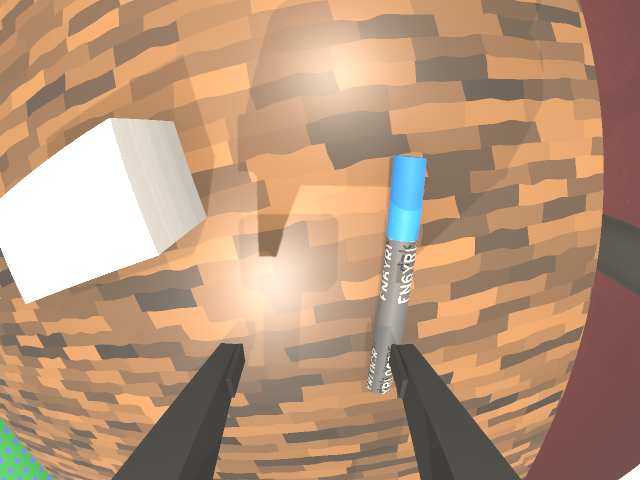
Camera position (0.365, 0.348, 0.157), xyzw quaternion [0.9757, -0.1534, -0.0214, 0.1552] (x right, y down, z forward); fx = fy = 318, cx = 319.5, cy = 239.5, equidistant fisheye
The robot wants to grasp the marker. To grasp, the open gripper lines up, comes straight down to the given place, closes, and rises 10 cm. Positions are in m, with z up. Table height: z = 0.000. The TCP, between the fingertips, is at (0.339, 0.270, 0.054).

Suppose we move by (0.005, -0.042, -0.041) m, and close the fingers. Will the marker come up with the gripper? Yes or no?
No

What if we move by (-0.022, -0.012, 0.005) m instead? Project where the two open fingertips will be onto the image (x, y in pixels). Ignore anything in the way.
(210, 387) and (347, 392)
